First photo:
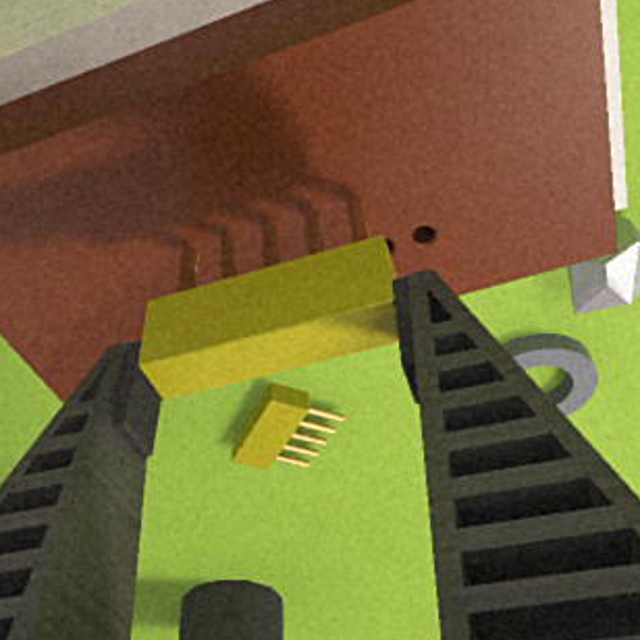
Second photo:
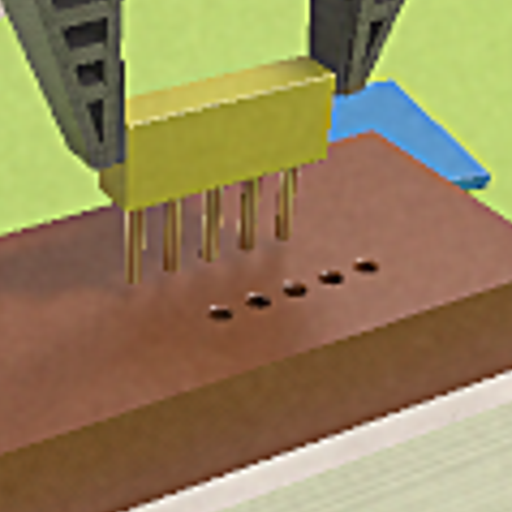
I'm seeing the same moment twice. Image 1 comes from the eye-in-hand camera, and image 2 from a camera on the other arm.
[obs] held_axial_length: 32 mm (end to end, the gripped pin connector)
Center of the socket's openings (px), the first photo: (342, 260)
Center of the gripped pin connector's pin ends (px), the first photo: (270, 229)
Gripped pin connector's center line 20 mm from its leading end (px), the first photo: (271, 303)
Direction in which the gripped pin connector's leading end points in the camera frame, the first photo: [-0.02, -0.74, 0.67]
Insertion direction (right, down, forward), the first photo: [-0.02, -0.74, 0.67]
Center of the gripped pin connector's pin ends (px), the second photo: (209, 257)
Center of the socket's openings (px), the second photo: (294, 288)
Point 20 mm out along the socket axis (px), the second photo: (305, 185)
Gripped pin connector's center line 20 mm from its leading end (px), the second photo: (216, 153)
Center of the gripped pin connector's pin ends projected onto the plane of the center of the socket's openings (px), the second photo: (208, 268)
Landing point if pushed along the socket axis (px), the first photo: (270, 222)
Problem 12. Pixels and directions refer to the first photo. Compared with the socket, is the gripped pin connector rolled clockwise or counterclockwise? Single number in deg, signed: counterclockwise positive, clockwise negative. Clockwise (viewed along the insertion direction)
-1
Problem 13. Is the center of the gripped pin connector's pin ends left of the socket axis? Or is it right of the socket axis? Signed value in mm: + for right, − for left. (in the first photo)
-13.0
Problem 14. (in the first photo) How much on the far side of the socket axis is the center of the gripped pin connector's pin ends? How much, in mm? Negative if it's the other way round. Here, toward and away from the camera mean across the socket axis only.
-10.1
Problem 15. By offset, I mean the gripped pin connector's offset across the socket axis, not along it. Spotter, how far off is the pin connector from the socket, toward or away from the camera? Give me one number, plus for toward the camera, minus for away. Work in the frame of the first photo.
+10.1 mm
